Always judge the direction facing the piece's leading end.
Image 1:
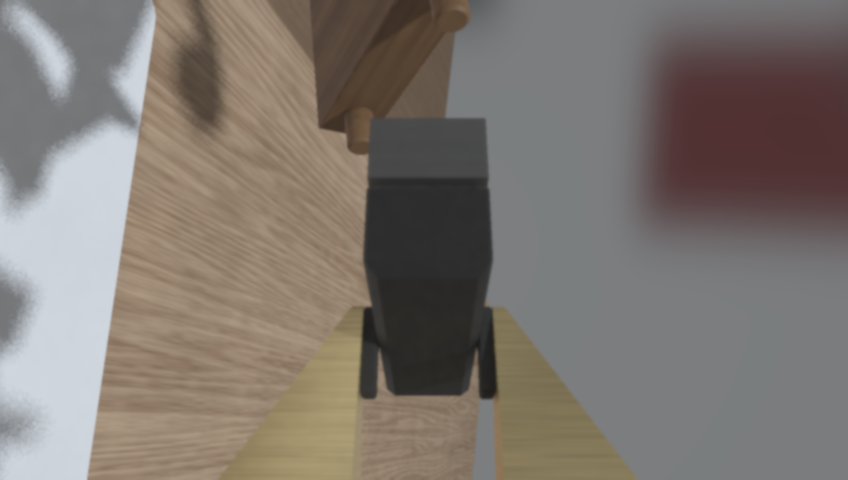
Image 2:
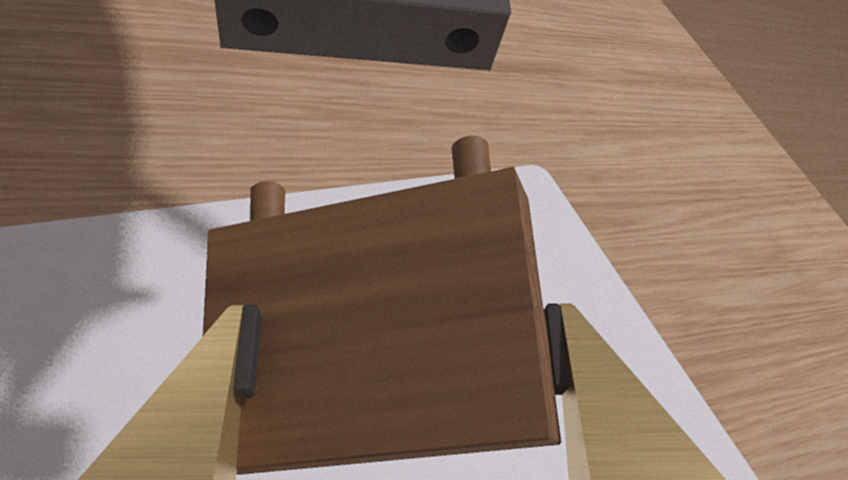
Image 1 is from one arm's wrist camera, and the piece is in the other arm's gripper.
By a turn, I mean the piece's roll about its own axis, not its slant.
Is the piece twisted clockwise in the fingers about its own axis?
yes
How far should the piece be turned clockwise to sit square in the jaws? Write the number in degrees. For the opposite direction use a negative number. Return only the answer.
-20
